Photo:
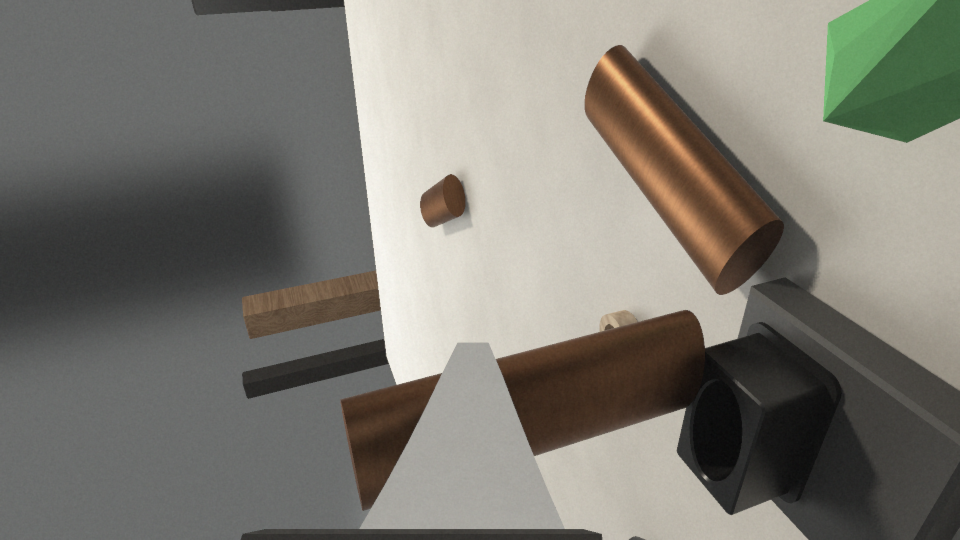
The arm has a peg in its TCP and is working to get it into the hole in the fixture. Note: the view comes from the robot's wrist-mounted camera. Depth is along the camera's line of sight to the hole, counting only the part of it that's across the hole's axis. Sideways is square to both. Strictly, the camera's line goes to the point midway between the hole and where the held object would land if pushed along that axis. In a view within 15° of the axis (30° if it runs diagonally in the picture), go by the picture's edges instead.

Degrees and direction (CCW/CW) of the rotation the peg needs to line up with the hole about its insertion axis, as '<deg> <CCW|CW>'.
1.9 CCW
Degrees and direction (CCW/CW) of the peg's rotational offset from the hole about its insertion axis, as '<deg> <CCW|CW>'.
1.9 CW
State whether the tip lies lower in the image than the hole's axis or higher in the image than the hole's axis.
higher
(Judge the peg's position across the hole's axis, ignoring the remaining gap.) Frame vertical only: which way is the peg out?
Toward the top
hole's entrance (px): (714, 433)
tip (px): (681, 361)
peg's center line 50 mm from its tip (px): (450, 428)
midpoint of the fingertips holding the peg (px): (474, 415)
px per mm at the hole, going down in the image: 5.3
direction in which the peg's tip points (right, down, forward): [0.93, -0.20, 0.30]
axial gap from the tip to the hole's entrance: 2 mm
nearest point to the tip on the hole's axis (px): (706, 435)
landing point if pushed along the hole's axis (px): (689, 359)
